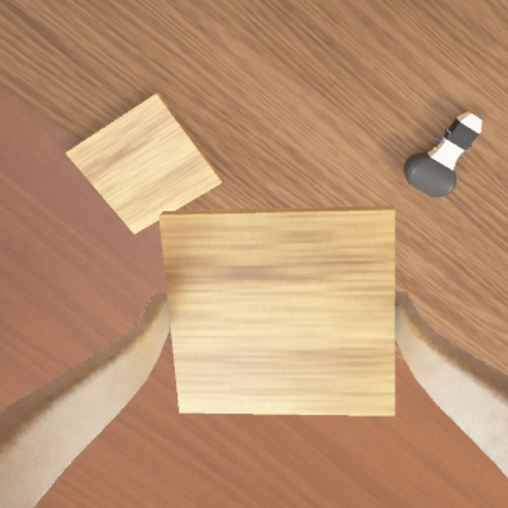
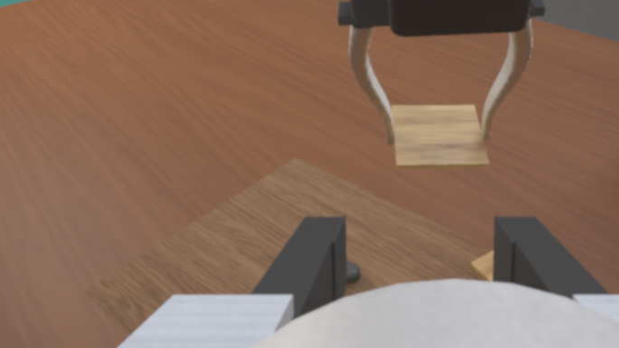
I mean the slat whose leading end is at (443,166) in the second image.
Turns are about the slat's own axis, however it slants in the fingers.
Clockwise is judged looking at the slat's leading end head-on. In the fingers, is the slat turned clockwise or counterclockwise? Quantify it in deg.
clockwise, 5 degrees

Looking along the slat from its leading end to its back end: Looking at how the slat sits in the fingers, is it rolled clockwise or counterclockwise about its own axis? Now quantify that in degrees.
clockwise, 5 degrees
